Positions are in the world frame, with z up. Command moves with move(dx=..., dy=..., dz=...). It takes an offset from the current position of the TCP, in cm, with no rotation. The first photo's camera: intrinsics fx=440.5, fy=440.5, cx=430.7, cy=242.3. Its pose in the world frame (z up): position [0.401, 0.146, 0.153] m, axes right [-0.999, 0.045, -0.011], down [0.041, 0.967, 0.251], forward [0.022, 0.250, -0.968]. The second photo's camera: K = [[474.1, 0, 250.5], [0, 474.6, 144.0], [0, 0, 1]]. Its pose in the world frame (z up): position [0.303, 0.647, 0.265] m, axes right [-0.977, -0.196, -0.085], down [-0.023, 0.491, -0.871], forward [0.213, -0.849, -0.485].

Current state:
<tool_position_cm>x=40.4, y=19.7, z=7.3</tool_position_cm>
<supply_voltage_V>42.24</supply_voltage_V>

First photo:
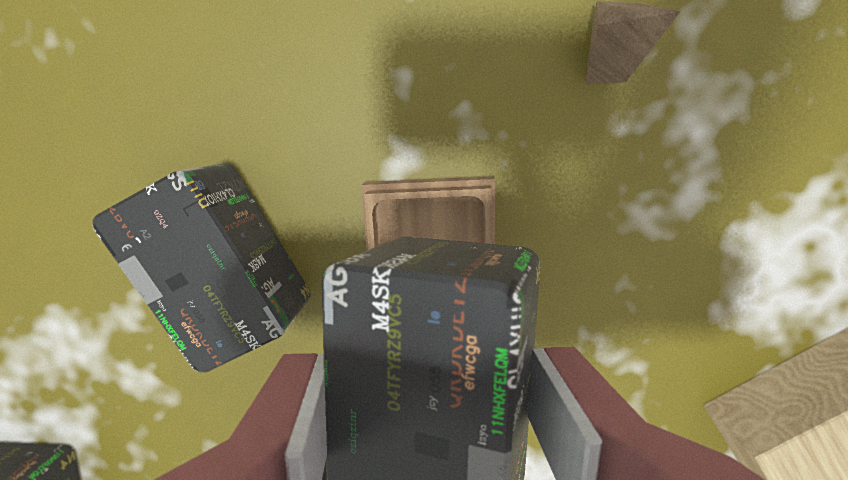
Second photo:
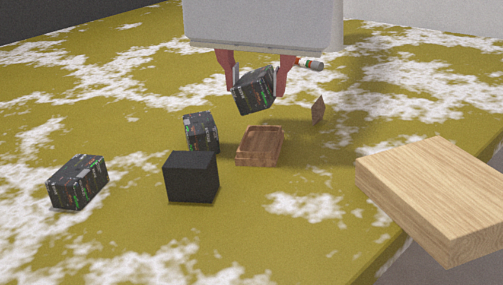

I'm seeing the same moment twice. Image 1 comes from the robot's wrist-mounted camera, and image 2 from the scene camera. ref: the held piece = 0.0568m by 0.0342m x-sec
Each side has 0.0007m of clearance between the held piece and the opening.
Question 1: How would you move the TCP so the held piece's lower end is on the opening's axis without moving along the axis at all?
move(dx=0.6, dy=-0.3, dz=0.0)

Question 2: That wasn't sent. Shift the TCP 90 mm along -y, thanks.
move(dx=0.0, dy=-9.0, dz=0.0)
